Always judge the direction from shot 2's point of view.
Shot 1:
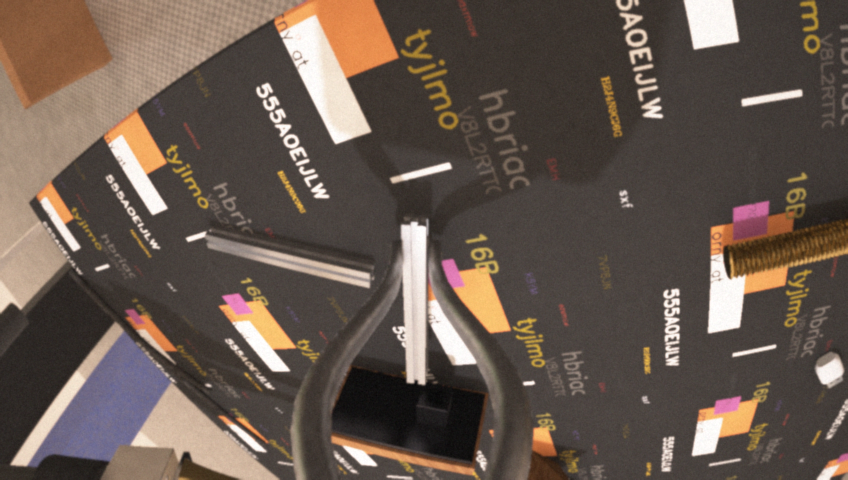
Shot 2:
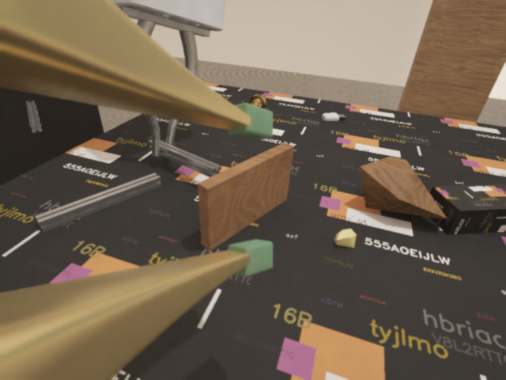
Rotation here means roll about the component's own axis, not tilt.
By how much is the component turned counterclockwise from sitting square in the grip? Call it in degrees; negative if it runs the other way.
8.9
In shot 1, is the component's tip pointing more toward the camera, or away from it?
Away
